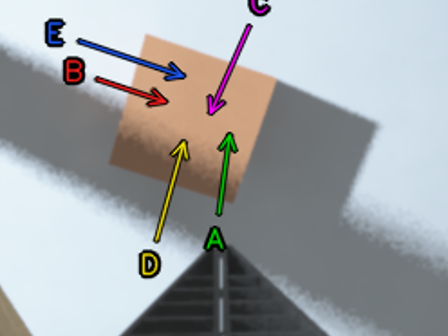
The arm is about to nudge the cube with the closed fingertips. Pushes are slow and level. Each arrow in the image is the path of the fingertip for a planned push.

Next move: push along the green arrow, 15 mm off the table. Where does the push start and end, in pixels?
From [218, 213] to [229, 135]

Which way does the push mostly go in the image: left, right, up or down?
up

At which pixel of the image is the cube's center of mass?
[193, 115]

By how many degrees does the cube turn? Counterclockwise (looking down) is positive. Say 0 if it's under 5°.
26
